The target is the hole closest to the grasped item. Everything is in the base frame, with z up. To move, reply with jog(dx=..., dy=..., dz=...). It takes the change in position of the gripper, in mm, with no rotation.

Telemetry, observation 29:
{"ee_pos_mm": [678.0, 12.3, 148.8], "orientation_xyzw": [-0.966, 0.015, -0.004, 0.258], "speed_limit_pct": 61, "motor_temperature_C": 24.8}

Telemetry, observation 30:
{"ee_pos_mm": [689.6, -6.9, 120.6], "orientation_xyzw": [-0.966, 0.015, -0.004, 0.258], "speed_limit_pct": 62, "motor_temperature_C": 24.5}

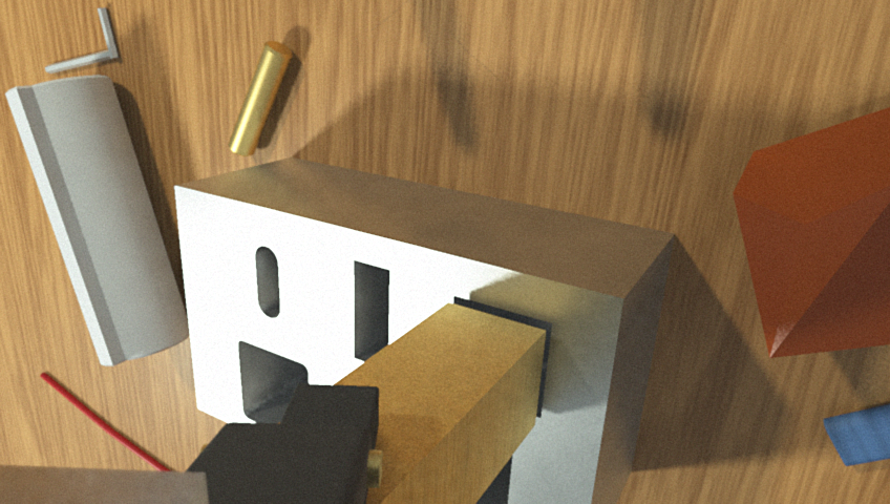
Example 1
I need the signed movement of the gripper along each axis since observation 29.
[11.6, -19.2, -28.2]
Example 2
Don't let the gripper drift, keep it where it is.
jog(dx=0.0, dy=0.0, dz=0.0)
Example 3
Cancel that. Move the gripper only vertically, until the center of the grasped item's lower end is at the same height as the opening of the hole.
jog(dx=0.0, dy=0.0, dz=-3.2)
